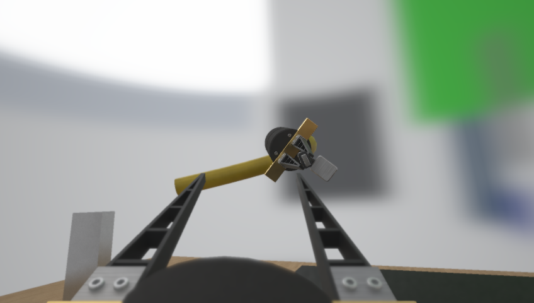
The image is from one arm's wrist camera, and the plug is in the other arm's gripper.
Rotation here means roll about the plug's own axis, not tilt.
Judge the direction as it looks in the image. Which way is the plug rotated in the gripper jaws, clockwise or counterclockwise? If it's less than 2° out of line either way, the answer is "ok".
clockwise
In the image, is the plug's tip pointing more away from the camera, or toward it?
toward
